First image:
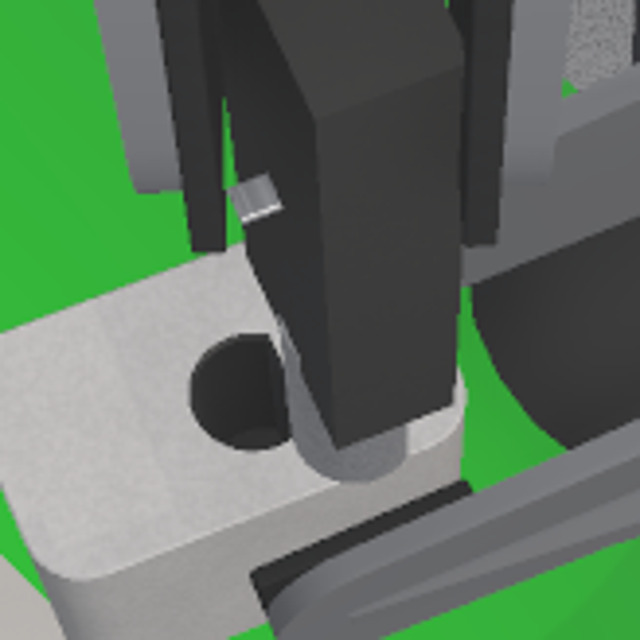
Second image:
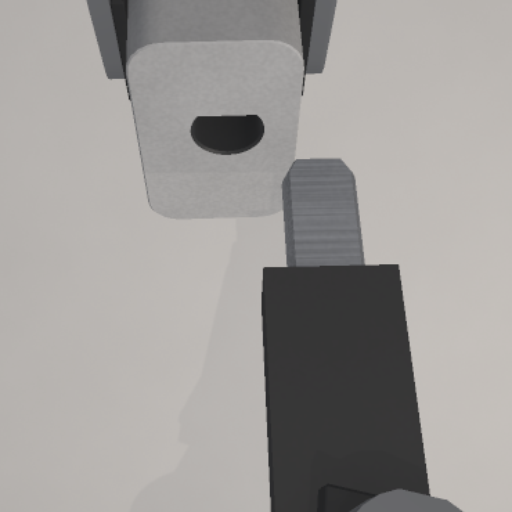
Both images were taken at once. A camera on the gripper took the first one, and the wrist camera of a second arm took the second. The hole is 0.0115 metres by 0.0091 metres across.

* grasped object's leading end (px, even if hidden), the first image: (354, 440)
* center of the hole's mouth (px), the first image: (252, 391)
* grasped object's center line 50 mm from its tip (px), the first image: (340, 123)
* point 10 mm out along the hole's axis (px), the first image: (246, 343)
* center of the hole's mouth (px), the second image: (227, 131)
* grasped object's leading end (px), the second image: (316, 168)
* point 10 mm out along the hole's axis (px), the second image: (229, 179)
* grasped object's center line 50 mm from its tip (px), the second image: (345, 484)
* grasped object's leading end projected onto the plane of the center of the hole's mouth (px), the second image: (310, 108)
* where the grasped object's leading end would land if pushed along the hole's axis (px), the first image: (356, 493)

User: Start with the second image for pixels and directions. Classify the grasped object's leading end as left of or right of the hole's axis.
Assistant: right

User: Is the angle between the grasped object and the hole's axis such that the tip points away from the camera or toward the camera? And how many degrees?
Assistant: 0°

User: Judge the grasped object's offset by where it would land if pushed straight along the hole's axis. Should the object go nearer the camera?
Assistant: No

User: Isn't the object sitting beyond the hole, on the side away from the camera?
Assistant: No

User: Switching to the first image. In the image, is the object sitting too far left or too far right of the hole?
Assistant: Right

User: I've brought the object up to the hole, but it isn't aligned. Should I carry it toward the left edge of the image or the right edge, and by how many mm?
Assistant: The left edge, 9 mm
